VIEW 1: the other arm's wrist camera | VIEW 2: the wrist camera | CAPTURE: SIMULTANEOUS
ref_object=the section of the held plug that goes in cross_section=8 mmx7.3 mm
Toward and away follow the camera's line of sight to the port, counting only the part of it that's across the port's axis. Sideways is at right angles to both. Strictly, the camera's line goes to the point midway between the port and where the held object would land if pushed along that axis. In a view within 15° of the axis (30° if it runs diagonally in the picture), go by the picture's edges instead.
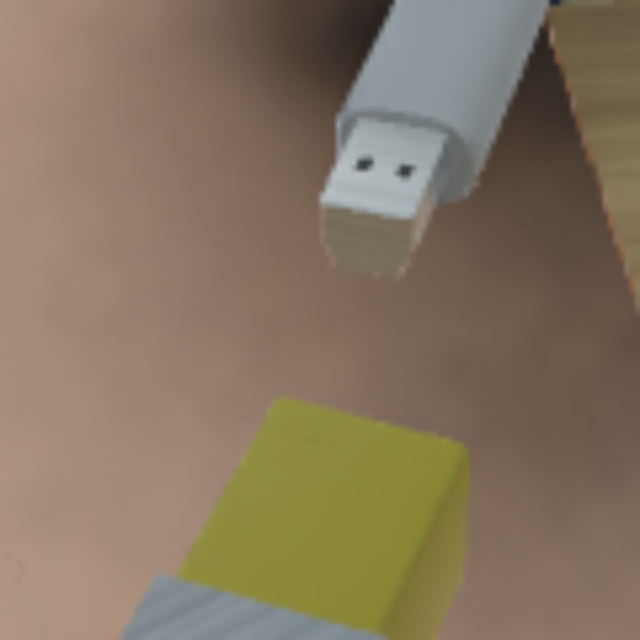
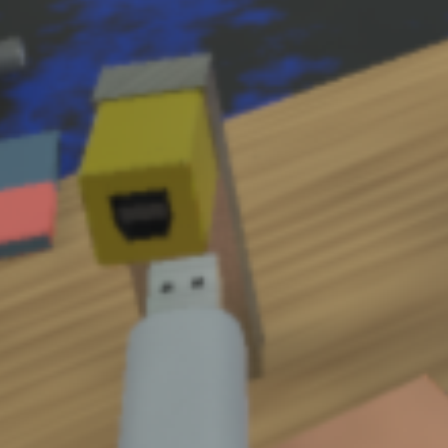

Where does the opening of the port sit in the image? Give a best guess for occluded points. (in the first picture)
(372, 485)
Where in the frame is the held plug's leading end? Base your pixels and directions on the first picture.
(365, 243)
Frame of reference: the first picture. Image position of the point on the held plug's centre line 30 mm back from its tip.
(457, 40)
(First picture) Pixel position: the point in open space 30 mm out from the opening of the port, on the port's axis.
(493, 248)
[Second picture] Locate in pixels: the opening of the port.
(142, 215)
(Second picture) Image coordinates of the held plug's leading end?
(188, 283)
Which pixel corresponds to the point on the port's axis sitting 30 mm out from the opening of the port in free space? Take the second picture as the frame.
(112, 355)
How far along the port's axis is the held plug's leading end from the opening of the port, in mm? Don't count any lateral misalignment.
22.9 mm
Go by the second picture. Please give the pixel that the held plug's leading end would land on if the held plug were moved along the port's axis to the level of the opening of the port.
(202, 184)
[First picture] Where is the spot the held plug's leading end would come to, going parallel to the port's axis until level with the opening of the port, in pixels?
(262, 423)
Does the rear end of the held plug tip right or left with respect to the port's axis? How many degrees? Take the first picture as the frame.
left, 4°
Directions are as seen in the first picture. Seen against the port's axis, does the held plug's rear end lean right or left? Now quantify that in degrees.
left, 4°
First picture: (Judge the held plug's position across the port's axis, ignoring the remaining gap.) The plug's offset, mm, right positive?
-9.7 mm
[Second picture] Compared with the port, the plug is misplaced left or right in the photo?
Right
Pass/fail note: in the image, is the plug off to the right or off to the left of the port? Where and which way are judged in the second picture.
Off to the right
